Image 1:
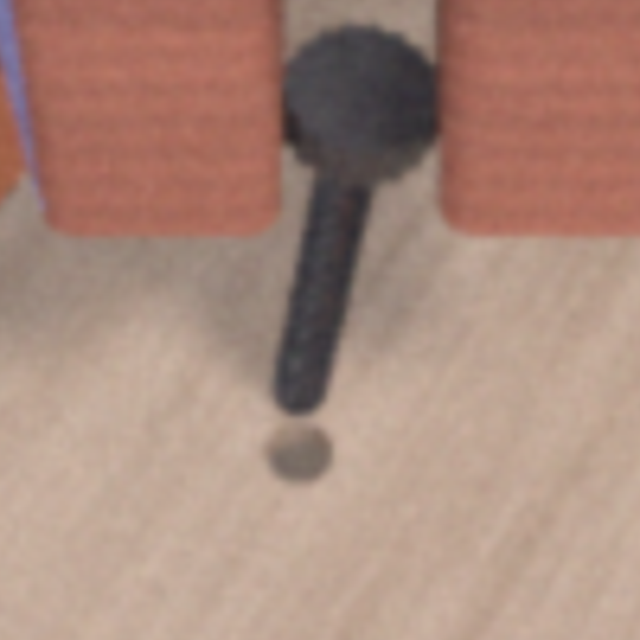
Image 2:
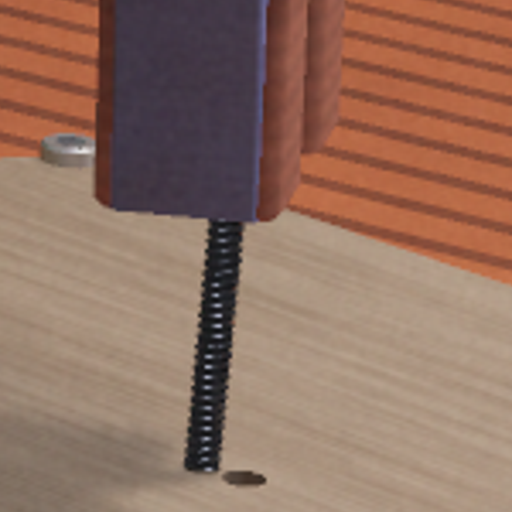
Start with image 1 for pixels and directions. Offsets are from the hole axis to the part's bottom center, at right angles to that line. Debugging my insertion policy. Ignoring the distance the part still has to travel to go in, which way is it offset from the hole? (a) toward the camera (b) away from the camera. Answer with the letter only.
b

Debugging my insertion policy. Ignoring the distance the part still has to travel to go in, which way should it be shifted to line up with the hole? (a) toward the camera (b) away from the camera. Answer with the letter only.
a

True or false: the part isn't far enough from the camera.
False

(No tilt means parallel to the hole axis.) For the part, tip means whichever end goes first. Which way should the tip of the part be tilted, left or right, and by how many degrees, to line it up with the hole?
Right, 7 degrees

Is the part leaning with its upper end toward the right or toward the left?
Its upper end is leaning toward the right.

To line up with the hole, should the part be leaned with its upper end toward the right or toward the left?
Its upper end should be leaned toward the left.
